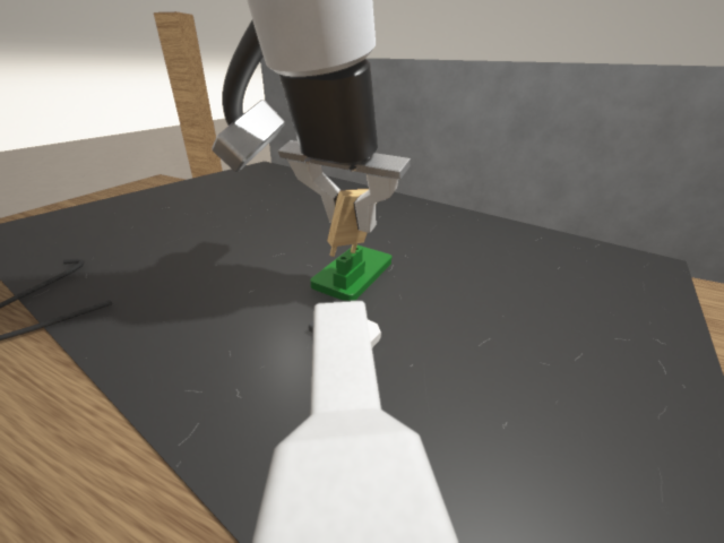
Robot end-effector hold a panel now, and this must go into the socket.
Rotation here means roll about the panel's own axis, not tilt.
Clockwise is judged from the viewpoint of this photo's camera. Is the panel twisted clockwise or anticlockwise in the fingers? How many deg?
clockwise, 28.3°
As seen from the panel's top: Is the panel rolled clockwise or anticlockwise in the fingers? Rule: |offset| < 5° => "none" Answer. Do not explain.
clockwise
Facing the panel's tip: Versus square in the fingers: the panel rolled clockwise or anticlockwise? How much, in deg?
anticlockwise, 28.3°
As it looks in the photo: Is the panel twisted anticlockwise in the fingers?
no
